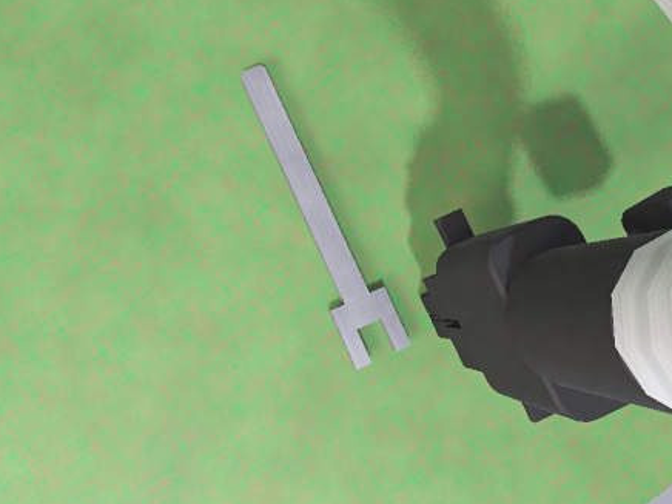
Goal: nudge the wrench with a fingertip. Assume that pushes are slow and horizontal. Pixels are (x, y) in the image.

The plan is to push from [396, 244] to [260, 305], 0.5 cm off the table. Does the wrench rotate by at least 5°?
Yes
